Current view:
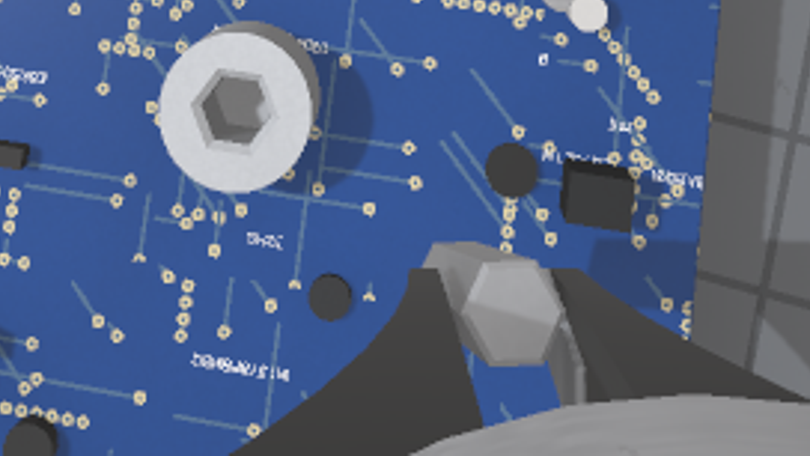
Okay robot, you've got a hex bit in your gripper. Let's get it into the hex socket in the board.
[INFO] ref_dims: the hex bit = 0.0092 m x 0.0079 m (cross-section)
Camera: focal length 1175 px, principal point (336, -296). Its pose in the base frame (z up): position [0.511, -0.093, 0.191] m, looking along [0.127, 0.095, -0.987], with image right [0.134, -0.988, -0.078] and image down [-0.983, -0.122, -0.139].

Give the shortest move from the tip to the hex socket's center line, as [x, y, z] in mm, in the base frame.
[9.4, 29.6, 0.0]
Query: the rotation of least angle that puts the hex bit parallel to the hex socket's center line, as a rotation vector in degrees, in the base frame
[-6, -15, 0]
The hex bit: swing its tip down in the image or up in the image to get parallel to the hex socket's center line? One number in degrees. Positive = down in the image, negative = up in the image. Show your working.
Tip at (455, 281)
30 mm back along its center line: (511, 311)
If it were straight, that would be at (463, 404)
The difference has a component of 89.2 px up in the image
At about 12.58 px/mm, that's 89.2 / 12.58 = 7.1 mm
Its rear end leans asin(7.1 / 30) = 14° that way, so its tip points down in the image
Answer: -14
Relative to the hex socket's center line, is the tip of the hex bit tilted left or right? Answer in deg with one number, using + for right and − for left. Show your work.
Tip at (455, 281)
30 mm back along its center line: (511, 311)
If it were straight, that would be at (463, 404)
The difference has a component of 50.4 px right
At about 11.86 px/mm, that's 50.4 / 11.86 = 4.2 mm
Its rear end leans asin(4.2 / 30) = 8° that way, so its tip points left
Answer: -8
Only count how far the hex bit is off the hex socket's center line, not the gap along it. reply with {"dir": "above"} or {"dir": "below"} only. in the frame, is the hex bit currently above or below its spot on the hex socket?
{"dir": "below"}
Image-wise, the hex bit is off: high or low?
Low
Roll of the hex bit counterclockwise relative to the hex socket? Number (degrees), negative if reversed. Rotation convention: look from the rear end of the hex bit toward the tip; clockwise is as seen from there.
9
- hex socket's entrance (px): (234, 111)
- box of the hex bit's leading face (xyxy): [421, 247, 489, 317]
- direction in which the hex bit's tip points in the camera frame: [-0.07, 0.37, 0.93]
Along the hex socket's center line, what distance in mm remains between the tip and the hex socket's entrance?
Can't tell exactly when looking along the axis: roughly 17 to 34 mm. A look from the side would help.
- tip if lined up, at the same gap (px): (203, 150)
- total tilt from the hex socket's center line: 16°
